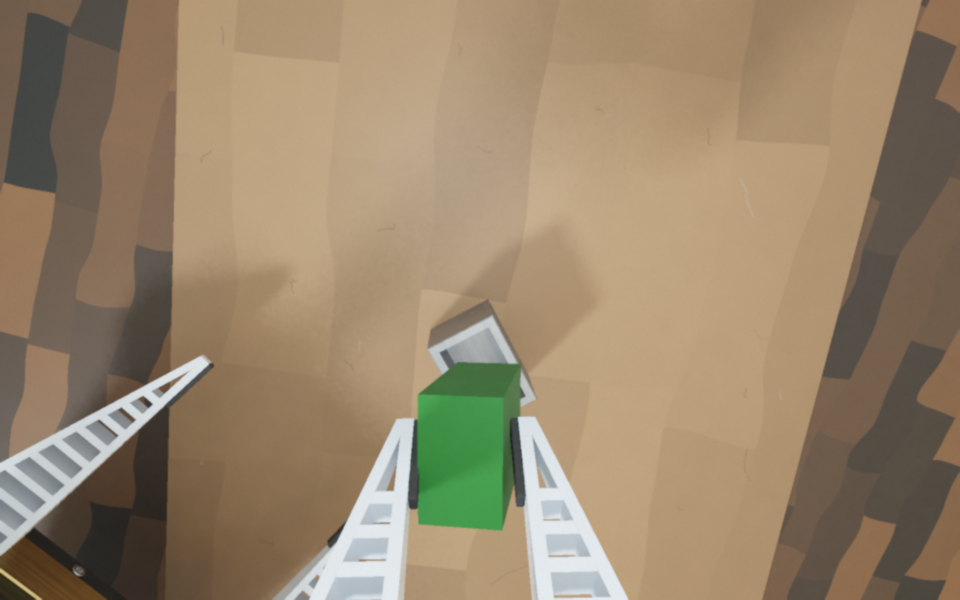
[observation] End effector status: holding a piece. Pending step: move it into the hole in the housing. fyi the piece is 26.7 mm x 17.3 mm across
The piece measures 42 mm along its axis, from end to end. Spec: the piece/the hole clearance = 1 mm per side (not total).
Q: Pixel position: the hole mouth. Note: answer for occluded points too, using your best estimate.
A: (483, 374)
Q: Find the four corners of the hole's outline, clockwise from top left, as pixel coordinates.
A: (439, 352), (488, 326), (526, 396), (477, 420)
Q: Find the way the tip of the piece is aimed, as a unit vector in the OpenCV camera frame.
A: [0.15, -0.05, 0.99]
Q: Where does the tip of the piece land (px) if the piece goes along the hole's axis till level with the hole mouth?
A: (481, 361)
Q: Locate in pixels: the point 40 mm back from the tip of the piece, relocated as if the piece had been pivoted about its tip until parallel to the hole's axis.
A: (499, 490)
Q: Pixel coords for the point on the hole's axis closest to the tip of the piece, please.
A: (490, 428)
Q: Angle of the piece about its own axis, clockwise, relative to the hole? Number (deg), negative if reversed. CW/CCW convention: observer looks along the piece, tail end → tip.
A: 27
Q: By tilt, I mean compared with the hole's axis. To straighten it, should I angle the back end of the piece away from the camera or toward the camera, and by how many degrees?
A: Away from the camera, 11 degrees
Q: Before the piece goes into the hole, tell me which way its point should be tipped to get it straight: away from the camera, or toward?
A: Toward
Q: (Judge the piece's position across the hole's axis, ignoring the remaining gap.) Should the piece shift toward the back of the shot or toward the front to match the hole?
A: Toward the back
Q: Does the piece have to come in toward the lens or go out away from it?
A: out
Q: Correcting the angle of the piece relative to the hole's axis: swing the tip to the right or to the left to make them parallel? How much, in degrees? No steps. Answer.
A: Left, 10 degrees
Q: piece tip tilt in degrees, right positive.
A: 10
